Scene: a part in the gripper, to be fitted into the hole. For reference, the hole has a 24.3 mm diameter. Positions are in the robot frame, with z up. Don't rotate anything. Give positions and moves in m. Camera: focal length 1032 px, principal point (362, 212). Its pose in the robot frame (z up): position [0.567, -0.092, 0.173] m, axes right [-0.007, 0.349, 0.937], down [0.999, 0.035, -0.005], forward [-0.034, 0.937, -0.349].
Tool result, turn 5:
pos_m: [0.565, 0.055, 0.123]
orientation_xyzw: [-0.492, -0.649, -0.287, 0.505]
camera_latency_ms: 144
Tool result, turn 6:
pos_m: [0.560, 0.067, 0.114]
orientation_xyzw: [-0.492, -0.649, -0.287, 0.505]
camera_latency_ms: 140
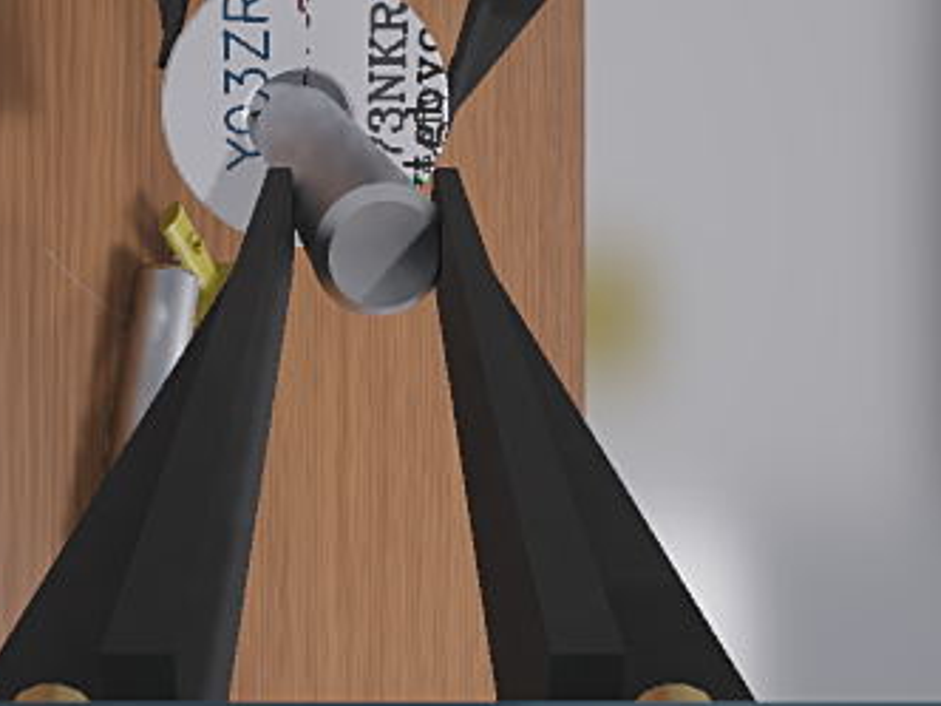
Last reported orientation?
[-0.492, -0.649, -0.287, 0.505]
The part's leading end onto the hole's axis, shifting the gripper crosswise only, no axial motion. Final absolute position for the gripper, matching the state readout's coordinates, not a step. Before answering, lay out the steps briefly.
Now at [0.560, 0.067, 0.114]
Move by [0.001, 0.000, 0.000]
x: 0.560 + 0.001 = 0.561
y: 0.067 + 0.000 = 0.067
z: 0.114 + 0.000 = 0.114
Answer: [0.561, 0.067, 0.114]
